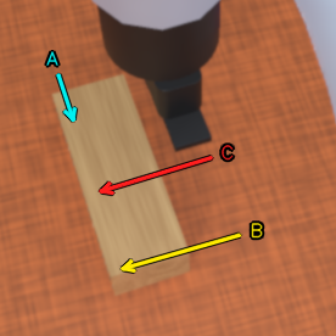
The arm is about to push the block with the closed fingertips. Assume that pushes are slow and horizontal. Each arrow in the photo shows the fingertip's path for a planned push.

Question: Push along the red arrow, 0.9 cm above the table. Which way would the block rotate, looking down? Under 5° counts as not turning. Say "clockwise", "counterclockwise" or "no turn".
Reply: no turn
